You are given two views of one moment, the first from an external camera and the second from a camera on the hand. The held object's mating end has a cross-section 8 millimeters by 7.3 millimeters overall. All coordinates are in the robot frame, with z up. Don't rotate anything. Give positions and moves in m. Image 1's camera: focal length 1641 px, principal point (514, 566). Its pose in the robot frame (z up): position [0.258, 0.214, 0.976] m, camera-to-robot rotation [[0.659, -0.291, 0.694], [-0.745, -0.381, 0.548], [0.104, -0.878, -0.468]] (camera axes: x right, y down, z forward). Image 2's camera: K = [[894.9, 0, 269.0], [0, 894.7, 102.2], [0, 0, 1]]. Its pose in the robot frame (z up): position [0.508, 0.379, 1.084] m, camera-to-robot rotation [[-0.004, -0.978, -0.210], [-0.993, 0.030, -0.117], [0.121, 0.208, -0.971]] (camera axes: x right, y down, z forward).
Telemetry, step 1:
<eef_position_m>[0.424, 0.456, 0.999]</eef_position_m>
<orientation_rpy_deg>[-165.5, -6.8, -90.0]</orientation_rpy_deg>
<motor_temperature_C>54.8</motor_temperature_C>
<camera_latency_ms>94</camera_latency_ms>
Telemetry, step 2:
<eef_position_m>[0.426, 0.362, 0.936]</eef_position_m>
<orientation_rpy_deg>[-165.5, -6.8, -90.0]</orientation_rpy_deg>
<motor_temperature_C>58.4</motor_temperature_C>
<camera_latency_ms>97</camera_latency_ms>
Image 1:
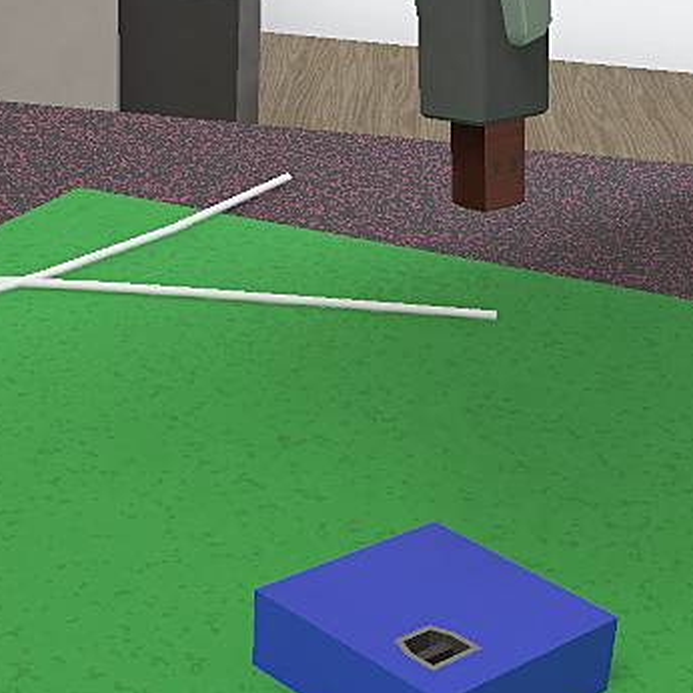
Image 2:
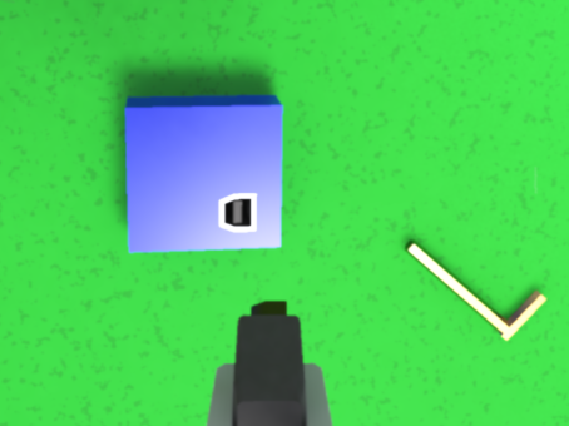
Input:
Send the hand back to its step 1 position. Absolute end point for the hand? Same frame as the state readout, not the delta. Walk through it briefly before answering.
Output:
Now at [0.426, 0.362, 0.936]
Move by [-0.002, 0.094, 0.063]
x: 0.426 - 0.002 = 0.424
y: 0.362 + 0.094 = 0.456
z: 0.936 + 0.063 = 0.999
Final answer: [0.424, 0.456, 0.999]

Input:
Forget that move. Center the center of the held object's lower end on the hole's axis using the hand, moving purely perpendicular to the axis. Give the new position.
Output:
[0.425, 0.362, 0.936]
